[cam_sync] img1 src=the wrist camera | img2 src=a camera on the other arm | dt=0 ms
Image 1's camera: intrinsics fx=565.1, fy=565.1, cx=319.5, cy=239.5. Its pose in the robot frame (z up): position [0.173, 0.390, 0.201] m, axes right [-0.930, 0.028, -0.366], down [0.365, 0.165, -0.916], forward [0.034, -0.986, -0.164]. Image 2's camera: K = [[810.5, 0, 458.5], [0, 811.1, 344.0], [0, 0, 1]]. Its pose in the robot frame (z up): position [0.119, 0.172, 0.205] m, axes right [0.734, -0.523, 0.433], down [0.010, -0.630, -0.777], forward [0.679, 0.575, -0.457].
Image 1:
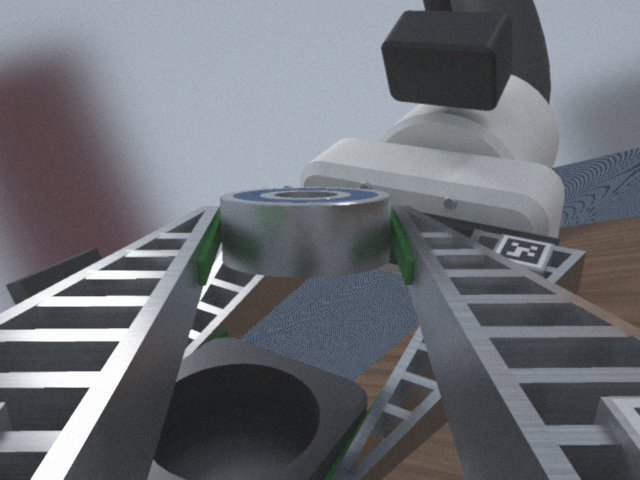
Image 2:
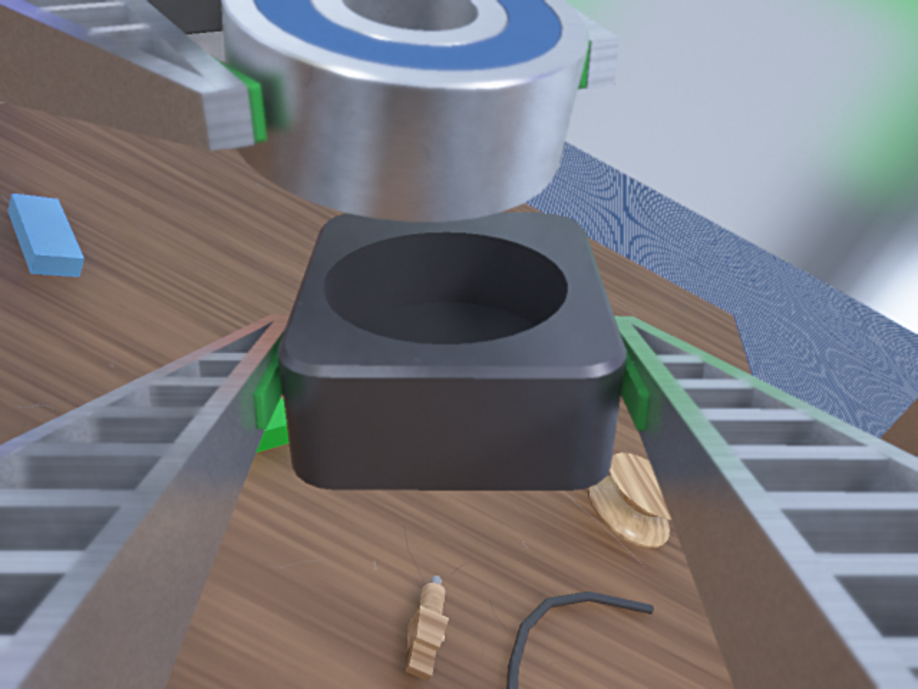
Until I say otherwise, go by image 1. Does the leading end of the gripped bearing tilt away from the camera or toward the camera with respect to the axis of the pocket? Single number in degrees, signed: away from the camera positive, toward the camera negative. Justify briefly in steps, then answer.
If it were straight, the gripped bearing would be seen about 65° from end-on
It's seen about 78° from end-on
Its back end leans 78 - 65 = 13° away from the camera, so its leading end points toward the camera
So: -13

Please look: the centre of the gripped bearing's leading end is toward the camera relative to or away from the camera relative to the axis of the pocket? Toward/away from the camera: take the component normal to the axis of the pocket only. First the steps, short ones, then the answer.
Image 1: leading end at (306, 257), pocket at (232, 415)
Image 2: leading end at (398, 129), pocket at (445, 281)
Let g be the gap along the axis, d the offset away from image 1's camera, and s the offset to the right in image 1
s ≈ 19.2 mm
In image 1 it looks 35.5 mm out along the axis: 0.77 g + 0.64 d - 0.06 s = 35.5
In image 2 it looks 19.1 mm out along the axis: 0.89 g - 0.37 d - 0.27 s = 19.1
Solving: g = 34.1 mm, d = 16.3 mm
So: Away

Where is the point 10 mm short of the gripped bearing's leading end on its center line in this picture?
(305, 217)

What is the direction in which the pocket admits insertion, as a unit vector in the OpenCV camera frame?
[-0.01, 0.92, 0.39]

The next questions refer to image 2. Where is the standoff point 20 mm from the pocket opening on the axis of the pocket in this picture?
(446, 170)

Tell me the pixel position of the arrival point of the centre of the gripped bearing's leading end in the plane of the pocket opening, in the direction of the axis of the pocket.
(405, 356)

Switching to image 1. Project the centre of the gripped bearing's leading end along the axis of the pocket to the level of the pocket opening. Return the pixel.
(306, 370)

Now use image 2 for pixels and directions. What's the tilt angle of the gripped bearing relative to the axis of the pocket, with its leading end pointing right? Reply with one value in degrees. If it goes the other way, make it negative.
-7

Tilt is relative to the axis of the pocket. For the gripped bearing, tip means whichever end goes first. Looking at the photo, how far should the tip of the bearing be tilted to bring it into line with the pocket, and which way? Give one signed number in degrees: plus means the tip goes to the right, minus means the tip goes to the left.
7°
